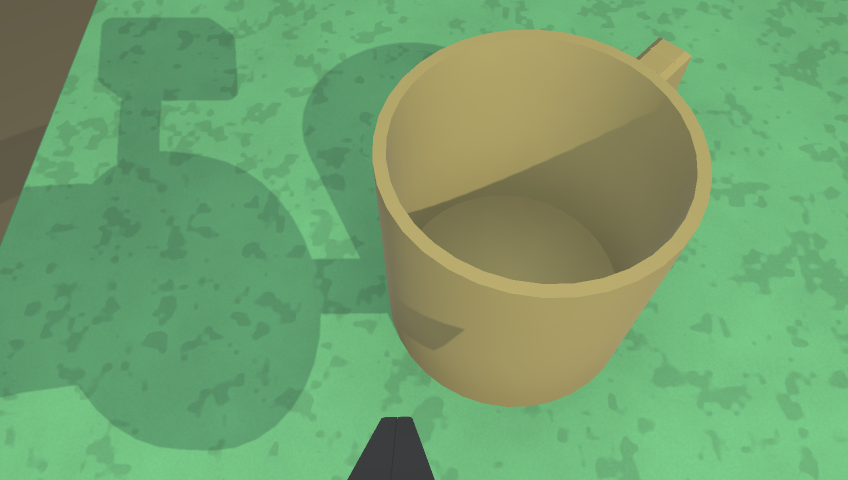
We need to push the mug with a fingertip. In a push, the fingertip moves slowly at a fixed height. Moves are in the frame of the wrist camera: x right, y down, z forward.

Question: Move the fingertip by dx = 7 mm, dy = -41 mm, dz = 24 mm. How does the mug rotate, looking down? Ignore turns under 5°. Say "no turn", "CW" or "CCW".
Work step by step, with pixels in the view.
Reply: The push goes from (397, 424) to (428, 244).
In the view, it goes mostly up.
The center of mass is at (529, 231). Projected to the push's height, it's at (544, 170).
The push's line passes left of the center of mass.
Pushing up, left of the center of mass, turns it clockwise.
Answer: CW
